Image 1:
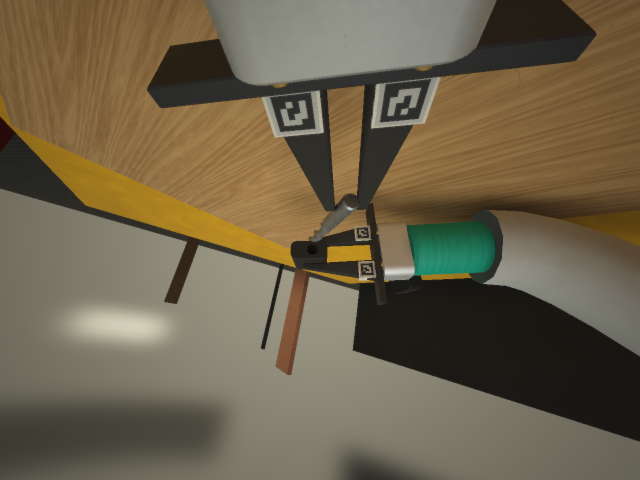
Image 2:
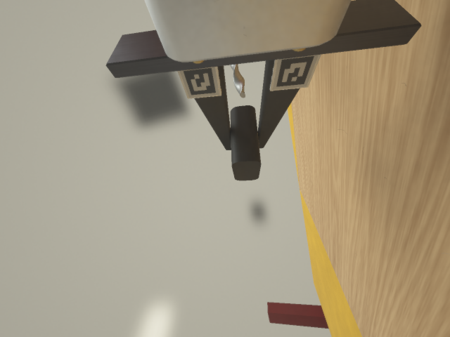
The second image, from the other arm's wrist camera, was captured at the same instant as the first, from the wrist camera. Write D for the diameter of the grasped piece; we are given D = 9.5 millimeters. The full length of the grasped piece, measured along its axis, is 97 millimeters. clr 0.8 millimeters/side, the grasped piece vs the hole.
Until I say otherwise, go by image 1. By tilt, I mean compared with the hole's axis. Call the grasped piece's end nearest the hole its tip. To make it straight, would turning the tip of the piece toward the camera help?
Yes
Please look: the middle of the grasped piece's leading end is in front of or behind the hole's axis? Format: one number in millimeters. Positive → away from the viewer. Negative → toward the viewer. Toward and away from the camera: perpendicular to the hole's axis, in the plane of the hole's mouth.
+1
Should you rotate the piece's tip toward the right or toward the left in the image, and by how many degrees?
Toward the right, 13°
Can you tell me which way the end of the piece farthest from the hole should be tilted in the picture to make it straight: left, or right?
Left
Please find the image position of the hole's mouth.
(312, 249)
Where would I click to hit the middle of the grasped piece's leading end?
(313, 239)
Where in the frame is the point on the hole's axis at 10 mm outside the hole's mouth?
(312, 245)
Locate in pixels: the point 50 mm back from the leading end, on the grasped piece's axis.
(327, 225)
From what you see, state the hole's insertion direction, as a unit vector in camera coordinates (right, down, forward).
[0.03, 0.39, 0.92]
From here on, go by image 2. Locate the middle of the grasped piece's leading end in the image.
(242, 95)
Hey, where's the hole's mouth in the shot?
(243, 119)
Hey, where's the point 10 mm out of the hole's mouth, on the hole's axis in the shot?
(242, 109)
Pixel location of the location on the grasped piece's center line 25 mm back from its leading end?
(236, 70)
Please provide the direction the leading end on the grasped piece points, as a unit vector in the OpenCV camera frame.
[0.20, 0.96, -0.19]
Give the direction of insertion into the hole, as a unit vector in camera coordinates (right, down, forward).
[0.00, 0.92, -0.40]
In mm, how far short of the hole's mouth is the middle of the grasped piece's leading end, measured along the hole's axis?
24 mm
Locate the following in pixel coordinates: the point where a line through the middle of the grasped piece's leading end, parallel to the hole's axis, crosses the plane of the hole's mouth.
(244, 117)
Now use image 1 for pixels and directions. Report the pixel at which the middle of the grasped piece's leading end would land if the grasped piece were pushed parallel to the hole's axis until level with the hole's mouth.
(314, 248)
